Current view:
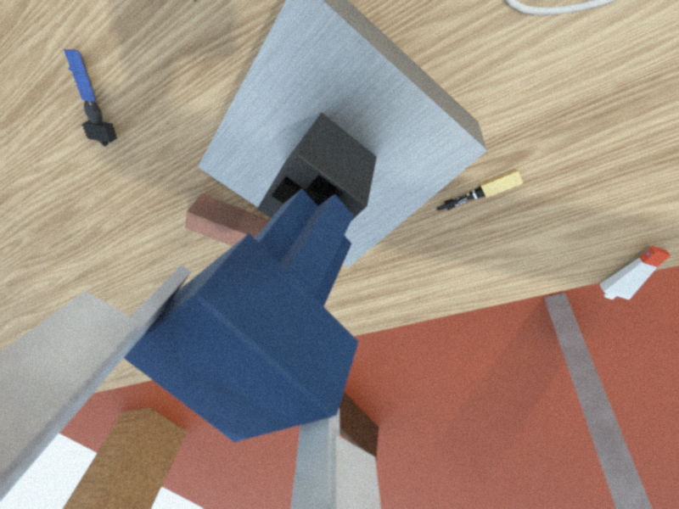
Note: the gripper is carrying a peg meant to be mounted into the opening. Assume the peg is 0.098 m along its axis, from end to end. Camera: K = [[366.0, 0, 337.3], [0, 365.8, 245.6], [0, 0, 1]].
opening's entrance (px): [309, 208]
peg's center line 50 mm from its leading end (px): [280, 284]
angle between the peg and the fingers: 22°
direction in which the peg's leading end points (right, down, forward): [0.27, -0.56, 0.78]
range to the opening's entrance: 19.3 cm
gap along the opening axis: 5 mm
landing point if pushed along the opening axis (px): [320, 216]
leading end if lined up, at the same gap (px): [307, 213]
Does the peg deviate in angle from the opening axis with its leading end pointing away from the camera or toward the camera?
away
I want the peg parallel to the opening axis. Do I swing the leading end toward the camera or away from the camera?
toward
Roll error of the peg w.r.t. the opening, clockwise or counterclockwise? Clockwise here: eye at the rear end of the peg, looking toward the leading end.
clockwise
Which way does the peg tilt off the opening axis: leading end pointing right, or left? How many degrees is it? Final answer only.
right, 7°
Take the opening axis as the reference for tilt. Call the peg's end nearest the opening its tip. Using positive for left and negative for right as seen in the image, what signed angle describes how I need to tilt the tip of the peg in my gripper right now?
7°
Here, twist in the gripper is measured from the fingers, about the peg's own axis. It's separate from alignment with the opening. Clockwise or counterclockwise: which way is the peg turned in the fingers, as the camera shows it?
clockwise
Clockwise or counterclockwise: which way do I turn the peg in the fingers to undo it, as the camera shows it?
counterclockwise
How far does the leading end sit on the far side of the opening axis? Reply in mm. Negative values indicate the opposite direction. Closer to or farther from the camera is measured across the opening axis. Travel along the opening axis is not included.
3
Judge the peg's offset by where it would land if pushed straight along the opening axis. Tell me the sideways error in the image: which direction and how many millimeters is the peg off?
Right, 7 mm
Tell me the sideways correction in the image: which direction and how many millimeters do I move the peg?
Left, 7 mm
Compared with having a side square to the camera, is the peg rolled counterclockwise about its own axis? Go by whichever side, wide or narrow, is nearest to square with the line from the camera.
no
